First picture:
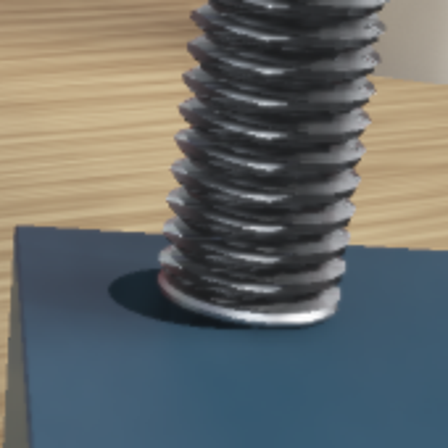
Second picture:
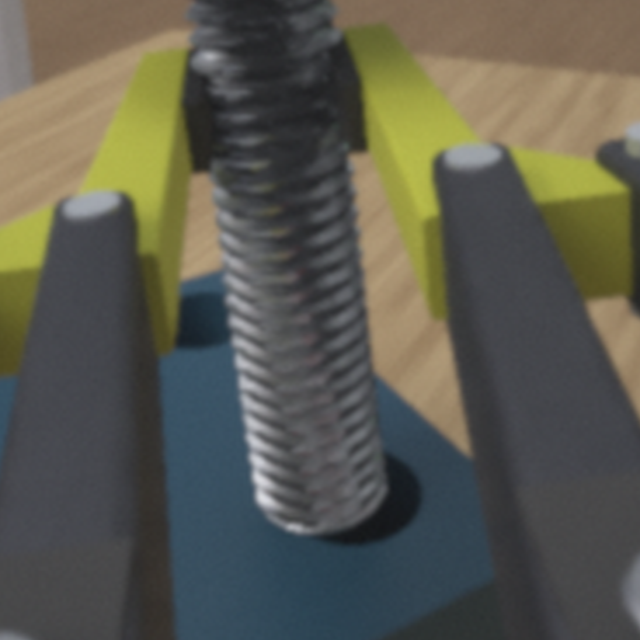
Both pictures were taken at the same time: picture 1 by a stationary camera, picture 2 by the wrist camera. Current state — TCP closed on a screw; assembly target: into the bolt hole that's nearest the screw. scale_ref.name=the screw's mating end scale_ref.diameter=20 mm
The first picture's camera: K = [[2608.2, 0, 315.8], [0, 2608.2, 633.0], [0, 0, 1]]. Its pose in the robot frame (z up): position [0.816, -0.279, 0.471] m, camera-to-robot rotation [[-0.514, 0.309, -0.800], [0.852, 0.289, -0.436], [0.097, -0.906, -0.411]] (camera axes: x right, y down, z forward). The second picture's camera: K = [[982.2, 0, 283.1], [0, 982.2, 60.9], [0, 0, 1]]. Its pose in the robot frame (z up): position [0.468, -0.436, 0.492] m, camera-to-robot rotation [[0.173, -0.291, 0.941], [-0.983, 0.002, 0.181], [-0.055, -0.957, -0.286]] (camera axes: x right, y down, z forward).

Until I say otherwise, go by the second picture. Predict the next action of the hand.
Tilt the screw's rear end 3° to the right, pivoting on its tip. Move the screw 4.4 mm to the right. Then slide it straight in.
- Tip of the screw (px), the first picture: [246, 299]
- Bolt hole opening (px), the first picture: [208, 297]
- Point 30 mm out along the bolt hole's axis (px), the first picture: [231, 13]
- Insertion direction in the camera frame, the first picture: [-0.10, 0.91, 0.41]
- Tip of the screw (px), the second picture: [321, 489]
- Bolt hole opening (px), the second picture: [351, 492]
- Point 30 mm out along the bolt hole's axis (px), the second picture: [343, 315]
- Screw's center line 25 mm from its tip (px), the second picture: [303, 344]
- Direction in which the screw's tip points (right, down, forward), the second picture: [0.11, 0.95, 0.29]
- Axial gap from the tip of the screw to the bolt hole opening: 0.7 mm
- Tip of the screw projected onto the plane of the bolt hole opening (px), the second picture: [321, 493]
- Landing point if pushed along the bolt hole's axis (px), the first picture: [246, 305]
